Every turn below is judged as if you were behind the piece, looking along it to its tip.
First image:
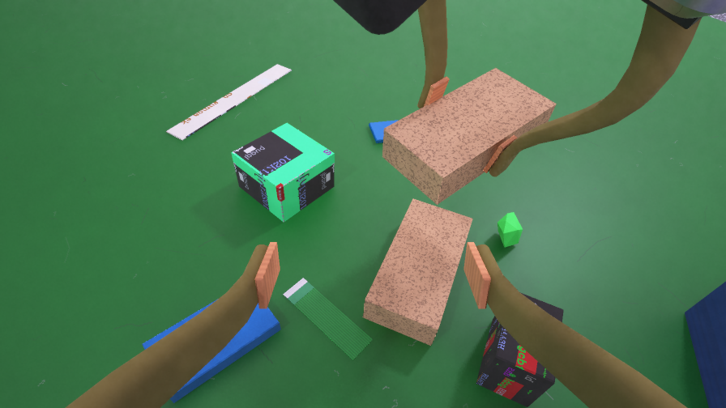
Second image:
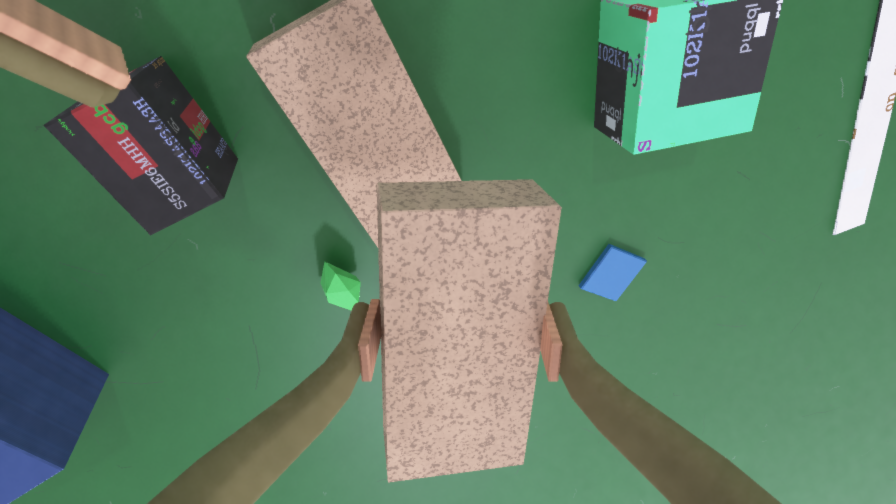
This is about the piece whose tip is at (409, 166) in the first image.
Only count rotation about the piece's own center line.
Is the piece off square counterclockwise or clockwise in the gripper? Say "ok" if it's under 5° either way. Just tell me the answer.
clockwise

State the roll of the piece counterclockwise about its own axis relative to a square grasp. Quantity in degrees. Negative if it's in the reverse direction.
-11

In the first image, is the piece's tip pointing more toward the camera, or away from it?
toward
